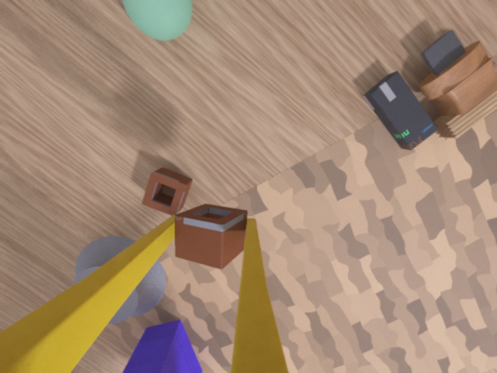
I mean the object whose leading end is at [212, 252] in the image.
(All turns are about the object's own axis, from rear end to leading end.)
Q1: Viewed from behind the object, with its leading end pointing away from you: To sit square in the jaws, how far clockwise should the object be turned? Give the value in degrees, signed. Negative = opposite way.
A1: -22
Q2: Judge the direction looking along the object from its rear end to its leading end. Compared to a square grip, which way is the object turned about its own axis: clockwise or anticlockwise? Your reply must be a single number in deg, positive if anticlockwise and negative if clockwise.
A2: -22
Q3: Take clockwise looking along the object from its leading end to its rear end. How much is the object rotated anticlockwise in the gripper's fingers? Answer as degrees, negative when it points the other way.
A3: 22
